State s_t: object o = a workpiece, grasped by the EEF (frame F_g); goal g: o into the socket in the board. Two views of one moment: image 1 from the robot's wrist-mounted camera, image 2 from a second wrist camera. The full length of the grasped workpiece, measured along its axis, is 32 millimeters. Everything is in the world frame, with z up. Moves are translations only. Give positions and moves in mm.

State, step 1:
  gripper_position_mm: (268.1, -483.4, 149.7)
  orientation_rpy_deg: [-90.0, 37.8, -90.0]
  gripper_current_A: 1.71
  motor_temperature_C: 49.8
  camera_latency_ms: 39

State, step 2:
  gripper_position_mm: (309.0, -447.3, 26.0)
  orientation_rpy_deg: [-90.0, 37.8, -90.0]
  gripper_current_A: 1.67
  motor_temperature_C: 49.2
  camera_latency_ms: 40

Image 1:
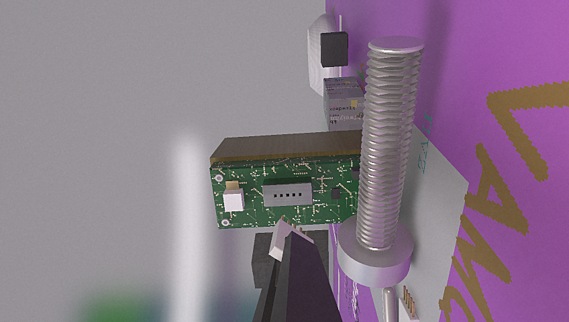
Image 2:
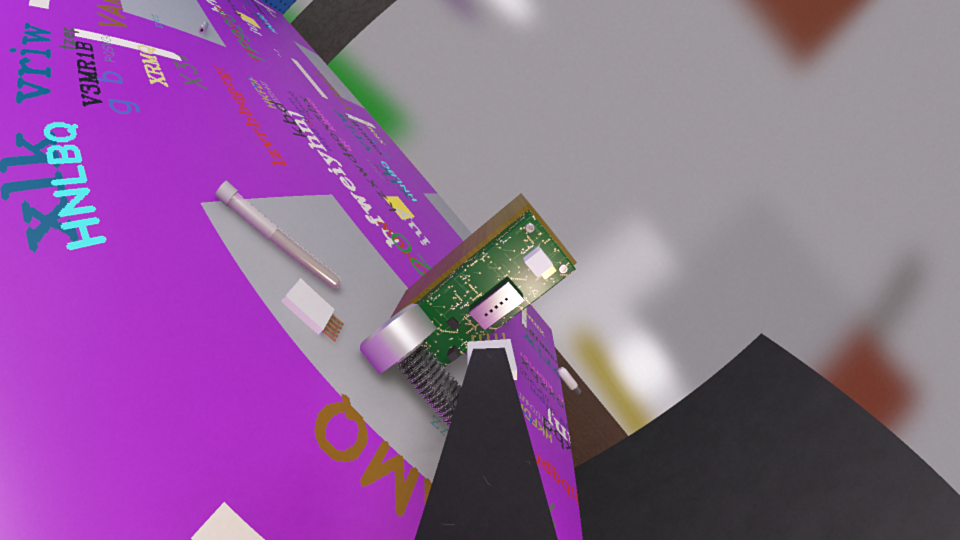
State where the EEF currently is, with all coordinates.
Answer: (309.0, -447.3, 26.0)
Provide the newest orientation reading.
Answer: [-90.0, 37.8, -90.0]
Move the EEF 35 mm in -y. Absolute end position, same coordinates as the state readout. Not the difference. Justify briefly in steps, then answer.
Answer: Now at (309.0, -447.3, 26.0)
Move by (0.0, -35.0, 0.0)
x: 309.0 + 0.0 = 309.0
y: -447.3 - 35.0 = -482.3
z: 26.0 + 0.0 = 26.0
Answer: (309.0, -482.3, 26.0)
